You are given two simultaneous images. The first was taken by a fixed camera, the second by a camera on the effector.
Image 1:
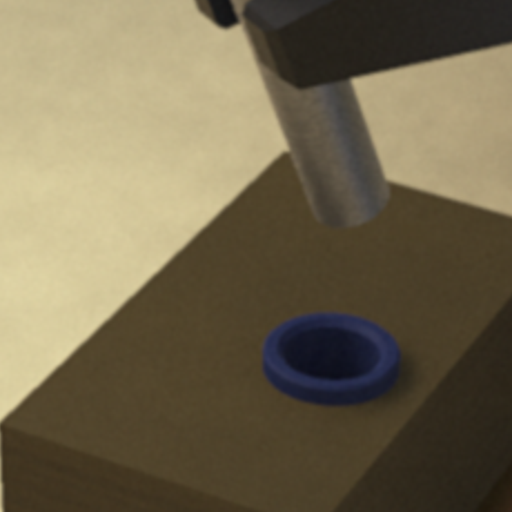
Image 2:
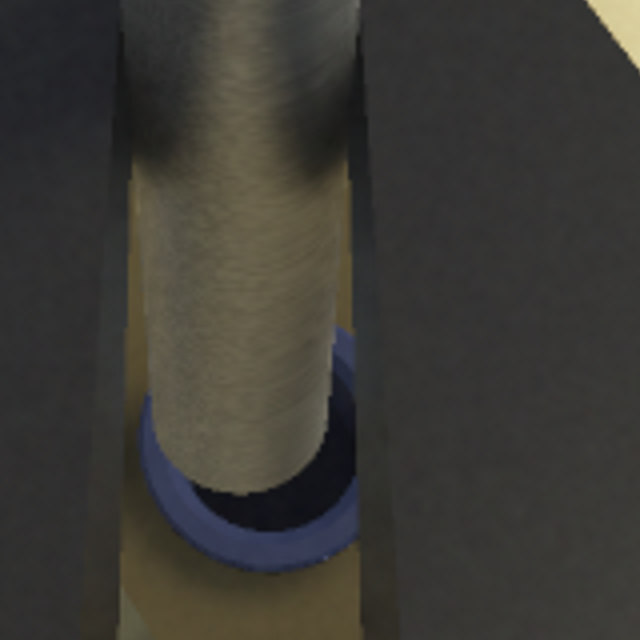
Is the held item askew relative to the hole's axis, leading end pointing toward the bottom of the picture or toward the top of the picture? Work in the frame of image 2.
Down
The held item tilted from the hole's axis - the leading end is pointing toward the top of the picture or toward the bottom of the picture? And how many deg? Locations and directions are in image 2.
21° down
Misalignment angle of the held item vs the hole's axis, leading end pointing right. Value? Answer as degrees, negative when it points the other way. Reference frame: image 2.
-1
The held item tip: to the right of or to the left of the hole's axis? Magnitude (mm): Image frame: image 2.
1.6 mm left
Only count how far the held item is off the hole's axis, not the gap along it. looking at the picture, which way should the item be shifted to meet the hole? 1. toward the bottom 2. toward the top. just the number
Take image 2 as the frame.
2
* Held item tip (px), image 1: (351, 200)
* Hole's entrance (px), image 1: (331, 348)
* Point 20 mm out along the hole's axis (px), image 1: (338, 222)
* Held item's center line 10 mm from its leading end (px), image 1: (330, 142)
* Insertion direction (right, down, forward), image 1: [-0.05, 0.77, 0.63]
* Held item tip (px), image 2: (239, 412)
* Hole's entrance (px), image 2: (269, 436)
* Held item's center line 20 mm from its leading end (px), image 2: (239, 235)
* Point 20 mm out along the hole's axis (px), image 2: (267, 407)
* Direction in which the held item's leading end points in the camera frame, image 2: [0.00, 0.59, 0.81]
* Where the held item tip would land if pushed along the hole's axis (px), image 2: (246, 446)
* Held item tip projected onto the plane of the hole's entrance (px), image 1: (342, 353)
